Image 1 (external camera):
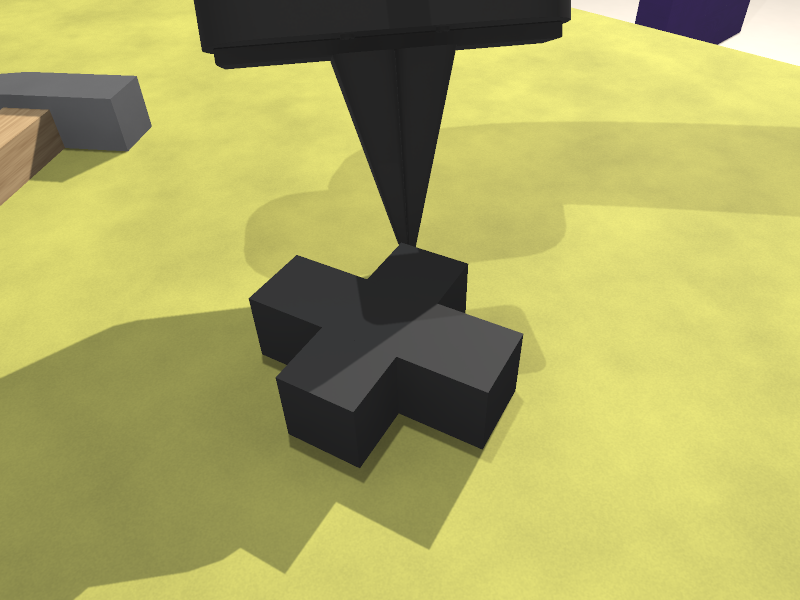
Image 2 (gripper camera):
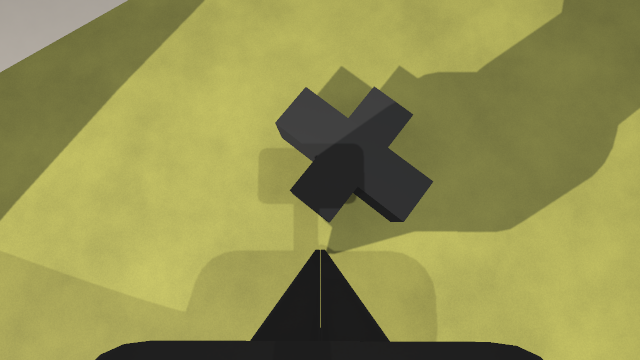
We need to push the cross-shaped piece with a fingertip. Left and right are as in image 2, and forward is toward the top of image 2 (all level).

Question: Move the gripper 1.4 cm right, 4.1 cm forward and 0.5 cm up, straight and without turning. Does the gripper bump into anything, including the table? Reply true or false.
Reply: true

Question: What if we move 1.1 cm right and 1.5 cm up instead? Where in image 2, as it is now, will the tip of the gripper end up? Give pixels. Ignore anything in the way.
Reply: (341, 261)

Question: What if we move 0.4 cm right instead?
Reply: (326, 258)
